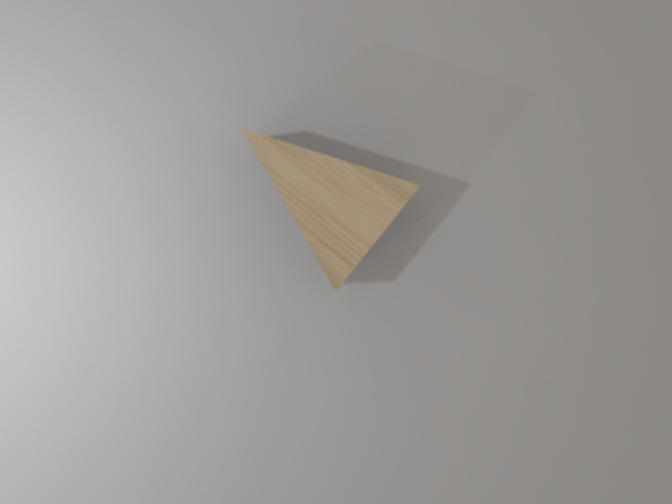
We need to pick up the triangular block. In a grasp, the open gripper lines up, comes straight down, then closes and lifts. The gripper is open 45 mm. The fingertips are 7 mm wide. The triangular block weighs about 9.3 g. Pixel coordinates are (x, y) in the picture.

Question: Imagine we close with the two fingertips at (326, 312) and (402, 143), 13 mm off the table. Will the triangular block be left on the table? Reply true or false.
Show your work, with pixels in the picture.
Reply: Way in: clear.
The fingers overlap it by 11 mm from their tips.
Width at the pads: 29 mm
Once gripped, the pads press on it head-on.
Weight: about 9.3 g
Center of mass: (330, 202), 11 mm horizontally from the middle of where it's gripped
The pads can hold that.
Answer: false
